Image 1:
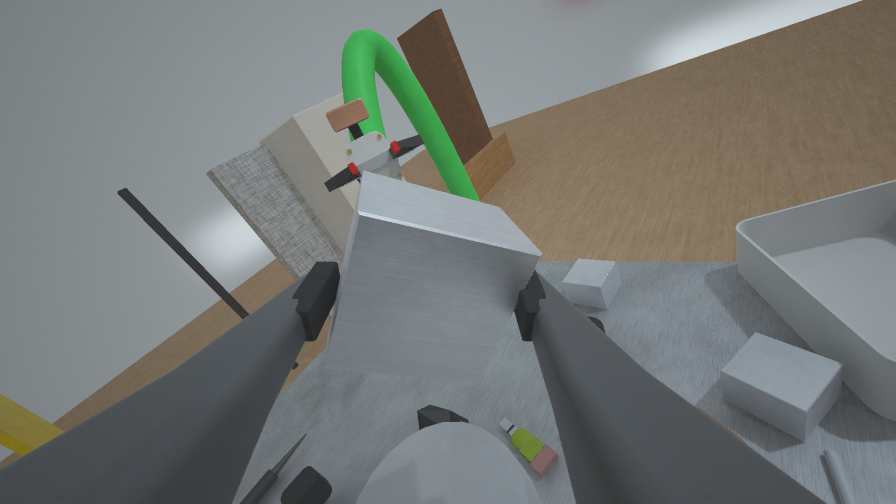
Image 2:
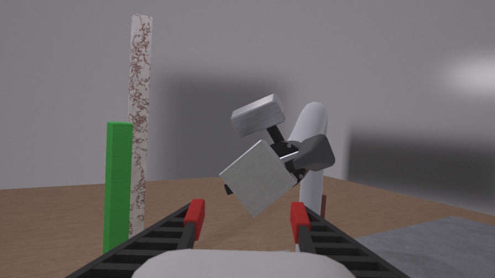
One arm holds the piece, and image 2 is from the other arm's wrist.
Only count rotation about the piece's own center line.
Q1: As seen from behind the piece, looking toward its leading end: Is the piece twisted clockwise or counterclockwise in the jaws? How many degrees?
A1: clockwise, 19°
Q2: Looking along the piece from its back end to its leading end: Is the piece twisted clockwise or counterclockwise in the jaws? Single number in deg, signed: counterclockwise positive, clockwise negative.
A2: -19
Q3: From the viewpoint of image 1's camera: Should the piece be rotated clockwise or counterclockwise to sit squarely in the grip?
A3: counterclockwise
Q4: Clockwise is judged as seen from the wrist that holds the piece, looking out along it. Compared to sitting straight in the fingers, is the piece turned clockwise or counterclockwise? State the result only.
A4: clockwise
